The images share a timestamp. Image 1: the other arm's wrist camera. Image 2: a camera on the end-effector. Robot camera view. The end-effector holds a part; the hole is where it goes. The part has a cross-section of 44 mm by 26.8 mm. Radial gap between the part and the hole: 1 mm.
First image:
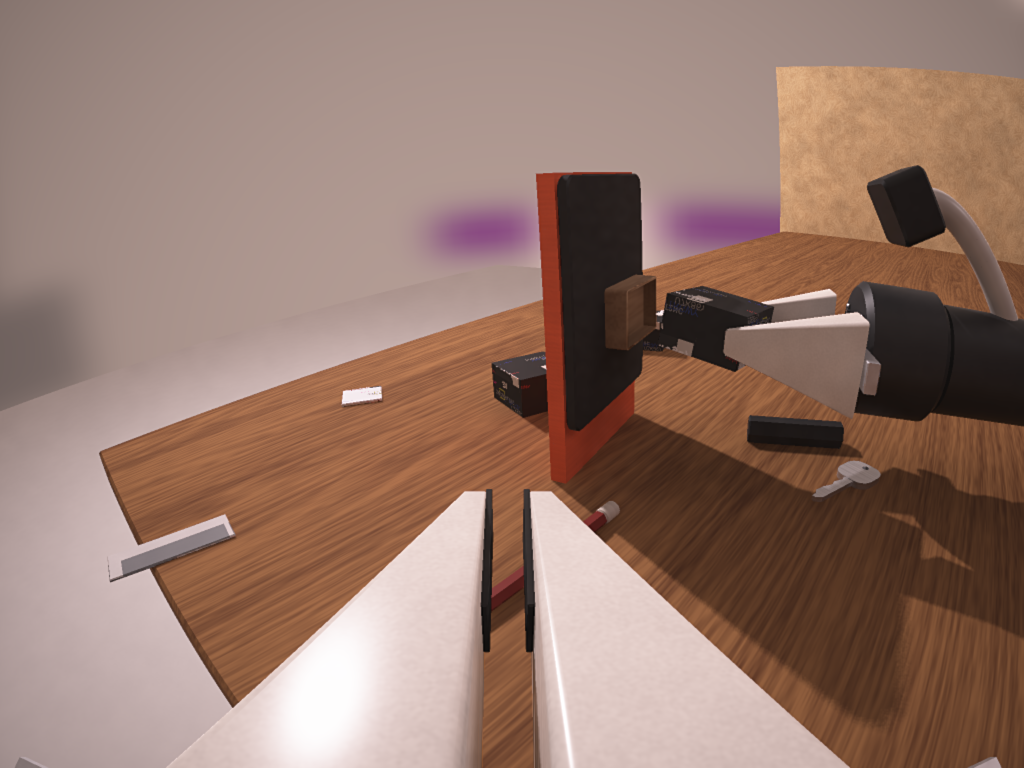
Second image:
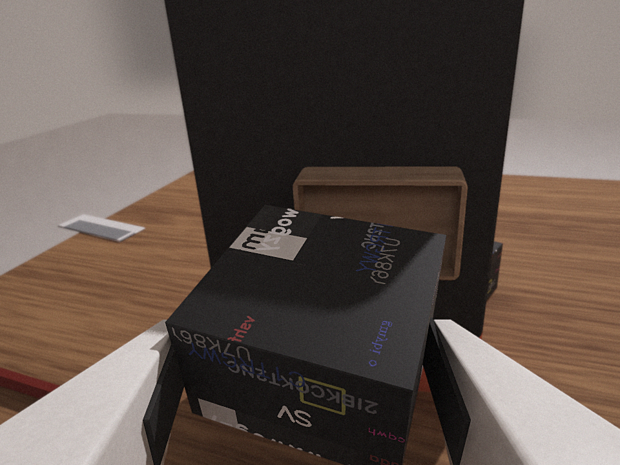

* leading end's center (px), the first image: x=681, y=313
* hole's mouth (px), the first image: x=643, y=311
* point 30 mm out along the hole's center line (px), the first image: x=695, y=316
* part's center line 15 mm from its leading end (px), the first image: x=706, y=321
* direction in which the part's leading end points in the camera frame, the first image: [-0.73, -0.33, 0.60]
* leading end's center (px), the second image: x=349, y=263
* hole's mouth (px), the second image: x=376, y=231
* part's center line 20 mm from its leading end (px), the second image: x=323, y=317
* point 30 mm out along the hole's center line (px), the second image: x=370, y=285
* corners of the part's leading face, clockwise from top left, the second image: x=265, y=204, x=446, y=234, x=432, y=321, x=273, y=285
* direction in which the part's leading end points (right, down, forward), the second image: [0.35, -0.54, 0.76]
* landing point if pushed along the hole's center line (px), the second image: x=357, y=224
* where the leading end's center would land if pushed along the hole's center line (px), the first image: x=639, y=309

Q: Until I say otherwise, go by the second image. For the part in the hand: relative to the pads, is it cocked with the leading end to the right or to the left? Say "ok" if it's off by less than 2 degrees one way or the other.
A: right

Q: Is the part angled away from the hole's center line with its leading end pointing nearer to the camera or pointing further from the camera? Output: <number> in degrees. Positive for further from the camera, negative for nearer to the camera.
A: -10

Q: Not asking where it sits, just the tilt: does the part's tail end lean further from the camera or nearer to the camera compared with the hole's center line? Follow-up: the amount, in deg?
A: 10 degrees further

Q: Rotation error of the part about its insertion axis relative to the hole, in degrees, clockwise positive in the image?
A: +4

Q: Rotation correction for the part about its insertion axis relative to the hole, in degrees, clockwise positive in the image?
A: -4

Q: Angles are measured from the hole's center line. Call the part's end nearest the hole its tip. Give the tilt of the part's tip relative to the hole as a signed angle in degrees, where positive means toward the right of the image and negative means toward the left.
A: +9°

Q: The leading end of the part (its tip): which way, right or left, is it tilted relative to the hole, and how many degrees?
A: Right, 9°

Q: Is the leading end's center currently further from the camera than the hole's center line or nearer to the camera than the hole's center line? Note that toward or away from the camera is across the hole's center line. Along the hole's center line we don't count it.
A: nearer

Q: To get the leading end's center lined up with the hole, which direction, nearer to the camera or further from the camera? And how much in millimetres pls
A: 1.2 mm further

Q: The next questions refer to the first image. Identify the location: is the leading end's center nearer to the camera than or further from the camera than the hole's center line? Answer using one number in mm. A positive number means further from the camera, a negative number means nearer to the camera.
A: -6.1
